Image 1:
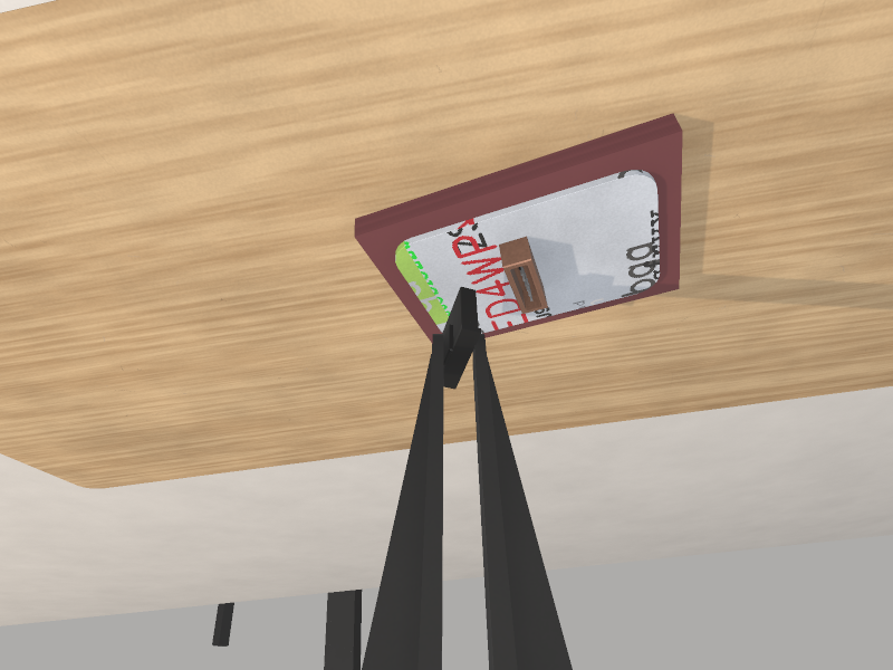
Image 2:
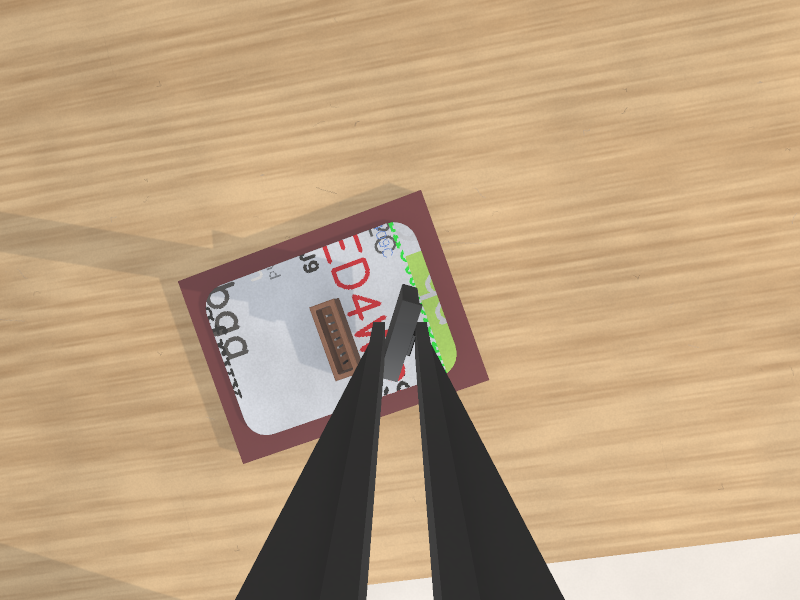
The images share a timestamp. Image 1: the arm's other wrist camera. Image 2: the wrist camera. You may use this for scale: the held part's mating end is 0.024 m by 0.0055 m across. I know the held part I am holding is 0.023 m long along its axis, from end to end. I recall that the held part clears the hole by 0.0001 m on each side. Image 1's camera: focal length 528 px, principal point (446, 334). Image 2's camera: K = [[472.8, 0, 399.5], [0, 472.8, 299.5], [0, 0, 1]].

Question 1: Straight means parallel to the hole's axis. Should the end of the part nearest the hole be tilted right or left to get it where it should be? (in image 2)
right
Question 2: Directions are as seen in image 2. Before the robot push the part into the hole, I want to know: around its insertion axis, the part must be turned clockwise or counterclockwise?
Counterclockwise
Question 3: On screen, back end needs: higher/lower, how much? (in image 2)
Higher, 15°
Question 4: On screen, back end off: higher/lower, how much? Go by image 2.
Lower, 15°
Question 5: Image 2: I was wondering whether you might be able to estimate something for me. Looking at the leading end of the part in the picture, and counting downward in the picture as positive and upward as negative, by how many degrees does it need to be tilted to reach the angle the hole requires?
+15°
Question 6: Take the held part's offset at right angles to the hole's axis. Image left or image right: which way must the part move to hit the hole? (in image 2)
Image left
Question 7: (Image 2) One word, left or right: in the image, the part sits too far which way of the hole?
right
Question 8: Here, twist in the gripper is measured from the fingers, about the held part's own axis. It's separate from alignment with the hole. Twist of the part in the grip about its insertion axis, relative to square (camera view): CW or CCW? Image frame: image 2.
CW
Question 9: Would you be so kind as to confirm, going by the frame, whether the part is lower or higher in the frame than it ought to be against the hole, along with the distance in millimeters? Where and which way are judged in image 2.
Higher, 8.2 mm
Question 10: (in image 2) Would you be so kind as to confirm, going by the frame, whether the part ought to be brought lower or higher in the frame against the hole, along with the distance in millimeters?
Lower, 8.2 mm
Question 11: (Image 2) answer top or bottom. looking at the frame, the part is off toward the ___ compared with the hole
top
